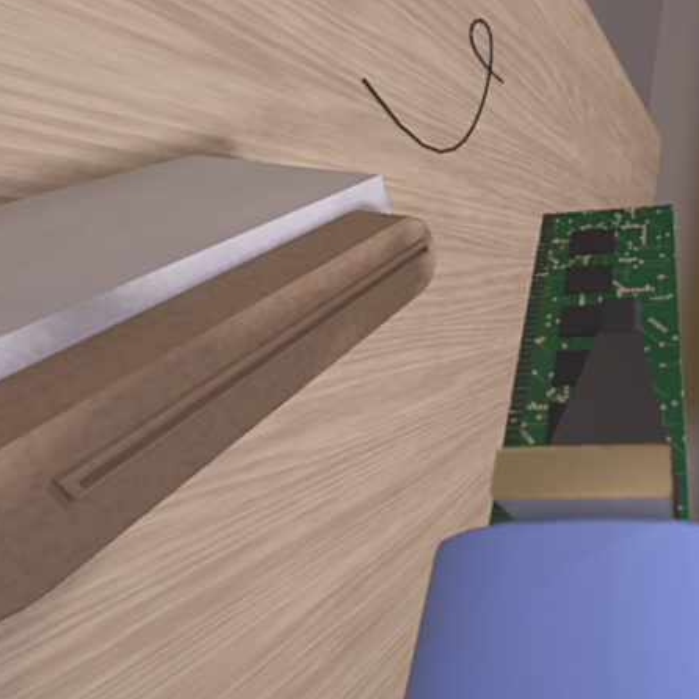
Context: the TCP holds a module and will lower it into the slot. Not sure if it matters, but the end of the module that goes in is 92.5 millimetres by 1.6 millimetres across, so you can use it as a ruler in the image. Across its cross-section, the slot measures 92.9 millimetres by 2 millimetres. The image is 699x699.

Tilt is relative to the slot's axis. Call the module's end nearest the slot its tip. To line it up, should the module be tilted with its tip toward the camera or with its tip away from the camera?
Tilt it 5° with its tip away from the camera.

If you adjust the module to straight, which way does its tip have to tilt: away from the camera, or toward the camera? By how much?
Away from the camera, 5 degrees

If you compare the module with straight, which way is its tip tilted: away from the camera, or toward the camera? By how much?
Toward the camera, 5 degrees

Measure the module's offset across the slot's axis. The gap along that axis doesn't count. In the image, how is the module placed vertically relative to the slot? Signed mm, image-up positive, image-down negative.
+6.9 mm

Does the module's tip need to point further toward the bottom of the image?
No

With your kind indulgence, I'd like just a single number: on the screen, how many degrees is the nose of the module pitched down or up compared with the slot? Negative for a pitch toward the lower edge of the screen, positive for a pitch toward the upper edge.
-12°

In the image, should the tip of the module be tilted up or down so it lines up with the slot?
up

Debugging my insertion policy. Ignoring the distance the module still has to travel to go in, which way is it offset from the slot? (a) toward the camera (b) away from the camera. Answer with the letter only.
b

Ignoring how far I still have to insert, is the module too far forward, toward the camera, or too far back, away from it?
It's too far back.
